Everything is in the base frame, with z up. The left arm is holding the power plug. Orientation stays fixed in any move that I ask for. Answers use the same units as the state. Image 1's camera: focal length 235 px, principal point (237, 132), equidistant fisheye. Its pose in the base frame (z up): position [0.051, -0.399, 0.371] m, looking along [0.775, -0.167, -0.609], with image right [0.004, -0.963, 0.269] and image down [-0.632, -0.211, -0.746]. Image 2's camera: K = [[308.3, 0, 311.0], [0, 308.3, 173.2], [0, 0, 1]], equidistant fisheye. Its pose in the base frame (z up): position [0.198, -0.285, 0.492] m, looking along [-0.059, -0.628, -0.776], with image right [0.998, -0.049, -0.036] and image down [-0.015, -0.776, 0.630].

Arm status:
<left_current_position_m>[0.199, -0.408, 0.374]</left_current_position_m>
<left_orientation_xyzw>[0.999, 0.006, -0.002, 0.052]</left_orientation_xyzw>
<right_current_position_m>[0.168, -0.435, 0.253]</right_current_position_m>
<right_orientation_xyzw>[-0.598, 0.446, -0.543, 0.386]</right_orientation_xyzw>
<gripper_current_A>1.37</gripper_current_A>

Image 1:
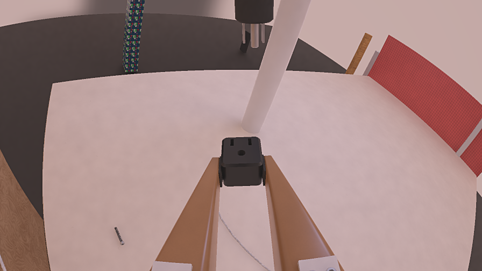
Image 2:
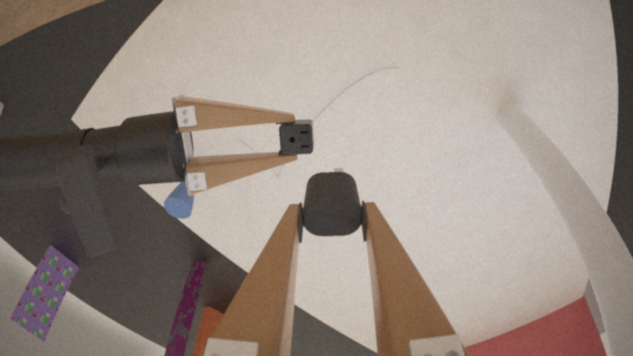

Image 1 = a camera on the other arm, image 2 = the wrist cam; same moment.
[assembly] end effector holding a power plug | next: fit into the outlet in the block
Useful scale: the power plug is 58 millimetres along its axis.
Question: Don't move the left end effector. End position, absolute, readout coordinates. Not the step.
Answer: [0.199, -0.408, 0.374]
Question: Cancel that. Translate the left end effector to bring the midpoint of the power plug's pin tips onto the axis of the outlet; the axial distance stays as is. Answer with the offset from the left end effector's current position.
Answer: [-0.028, 0.010, -0.003]
